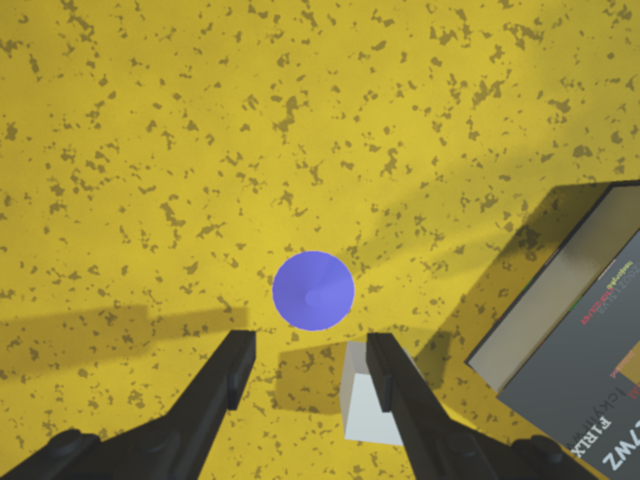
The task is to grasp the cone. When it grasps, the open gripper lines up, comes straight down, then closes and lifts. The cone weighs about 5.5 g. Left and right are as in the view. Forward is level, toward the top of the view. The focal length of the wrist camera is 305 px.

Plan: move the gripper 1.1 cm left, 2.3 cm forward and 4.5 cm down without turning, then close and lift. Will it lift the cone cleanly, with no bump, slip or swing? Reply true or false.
false

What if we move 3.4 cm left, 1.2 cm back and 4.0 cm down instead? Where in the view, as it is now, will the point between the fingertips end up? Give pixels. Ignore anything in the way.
(242, 331)

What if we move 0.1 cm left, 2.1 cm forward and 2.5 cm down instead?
(309, 270)

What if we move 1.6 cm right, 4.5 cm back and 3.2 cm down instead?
(345, 404)

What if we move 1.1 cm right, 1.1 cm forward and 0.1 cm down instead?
(342, 313)

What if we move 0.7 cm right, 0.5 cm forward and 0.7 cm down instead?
(331, 323)

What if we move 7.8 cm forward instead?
(310, 112)
